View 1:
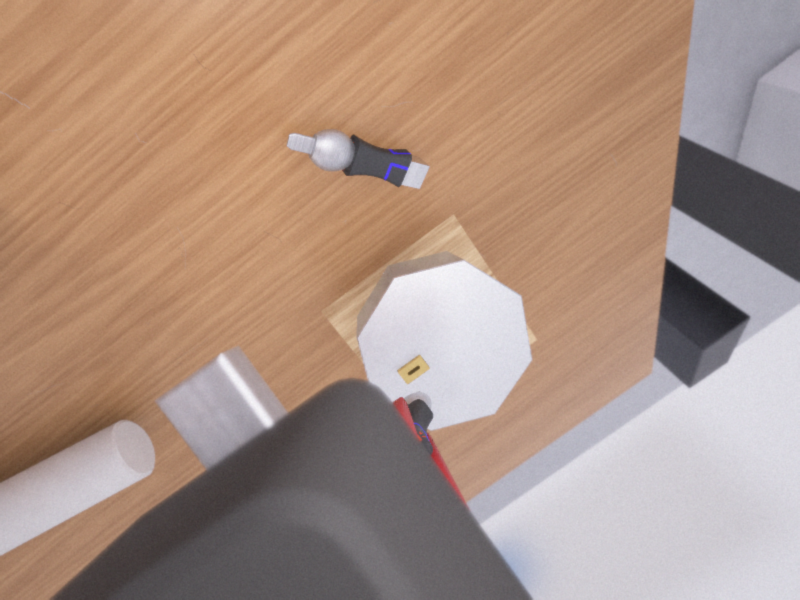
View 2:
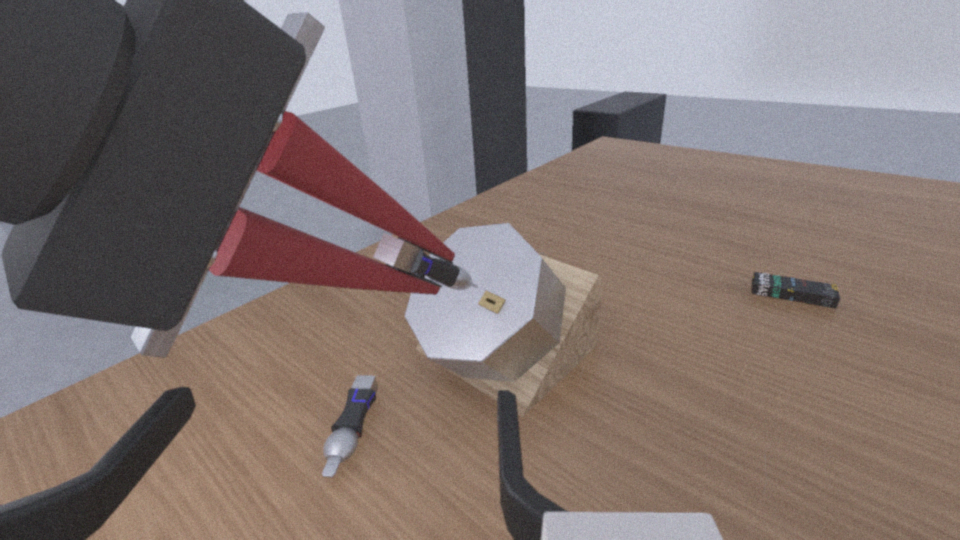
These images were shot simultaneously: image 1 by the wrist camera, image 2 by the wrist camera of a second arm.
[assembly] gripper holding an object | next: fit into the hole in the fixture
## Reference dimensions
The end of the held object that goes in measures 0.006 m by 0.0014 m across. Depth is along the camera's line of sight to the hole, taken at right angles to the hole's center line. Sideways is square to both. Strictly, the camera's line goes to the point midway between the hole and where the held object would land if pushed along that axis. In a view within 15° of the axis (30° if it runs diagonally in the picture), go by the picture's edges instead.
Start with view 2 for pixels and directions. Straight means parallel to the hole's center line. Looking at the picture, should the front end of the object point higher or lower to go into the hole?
lower
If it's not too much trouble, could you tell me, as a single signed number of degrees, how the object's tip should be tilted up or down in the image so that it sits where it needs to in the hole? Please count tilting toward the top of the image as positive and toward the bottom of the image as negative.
-10°
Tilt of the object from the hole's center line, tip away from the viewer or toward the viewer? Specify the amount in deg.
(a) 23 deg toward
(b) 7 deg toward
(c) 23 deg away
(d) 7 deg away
d
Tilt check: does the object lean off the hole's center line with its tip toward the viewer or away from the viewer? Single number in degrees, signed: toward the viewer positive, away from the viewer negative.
-7
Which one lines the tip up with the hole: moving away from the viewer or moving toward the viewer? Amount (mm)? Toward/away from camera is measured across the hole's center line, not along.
3 mm away
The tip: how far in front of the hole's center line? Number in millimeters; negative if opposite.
3
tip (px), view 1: [414, 394]
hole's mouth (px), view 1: [413, 370]
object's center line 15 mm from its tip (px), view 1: [412, 408]
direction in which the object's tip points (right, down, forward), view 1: [0.09, -0.11, 0.99]
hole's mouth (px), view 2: [490, 301]
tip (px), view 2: [474, 285]
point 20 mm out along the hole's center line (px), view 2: [470, 283]
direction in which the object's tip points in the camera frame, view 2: [0.49, 0.26, 0.83]
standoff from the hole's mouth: 21 mm
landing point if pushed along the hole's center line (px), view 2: [494, 303]
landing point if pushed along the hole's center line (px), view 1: [408, 374]
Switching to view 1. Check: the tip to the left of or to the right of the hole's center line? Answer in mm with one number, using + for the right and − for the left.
-3
